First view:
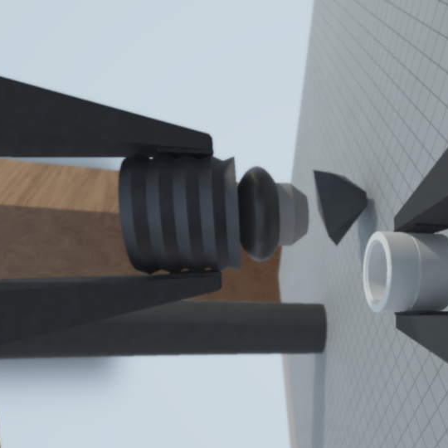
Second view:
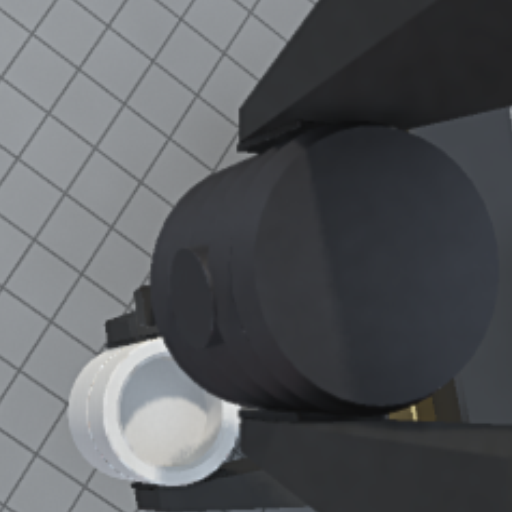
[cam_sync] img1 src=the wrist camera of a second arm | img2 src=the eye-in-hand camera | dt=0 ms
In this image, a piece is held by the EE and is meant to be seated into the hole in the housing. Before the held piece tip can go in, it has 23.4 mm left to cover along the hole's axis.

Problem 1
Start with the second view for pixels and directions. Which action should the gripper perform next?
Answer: Tilt the piece's rear end 3 deg toward the top of the picture, pivoting on its tip. Move the piece 18.4 mm toward the bottom of the picture and 0.7 mm further from the camera. Then push it straight in.
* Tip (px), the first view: (305, 214)
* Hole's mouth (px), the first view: (375, 272)
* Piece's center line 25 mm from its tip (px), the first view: (225, 215)
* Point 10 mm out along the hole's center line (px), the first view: (346, 271)
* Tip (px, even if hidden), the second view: (205, 296)
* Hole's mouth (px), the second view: (174, 411)
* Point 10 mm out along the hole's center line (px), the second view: (195, 410)
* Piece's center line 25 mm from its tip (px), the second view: (277, 283)
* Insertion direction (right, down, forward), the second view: [-0.28, 0.06, 0.96]
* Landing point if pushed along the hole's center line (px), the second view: (154, 311)
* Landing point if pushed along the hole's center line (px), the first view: (374, 217)

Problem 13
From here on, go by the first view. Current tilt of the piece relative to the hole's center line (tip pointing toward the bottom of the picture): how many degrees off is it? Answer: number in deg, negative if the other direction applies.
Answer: -3

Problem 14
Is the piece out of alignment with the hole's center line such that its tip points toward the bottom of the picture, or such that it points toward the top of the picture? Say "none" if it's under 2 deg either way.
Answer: Up
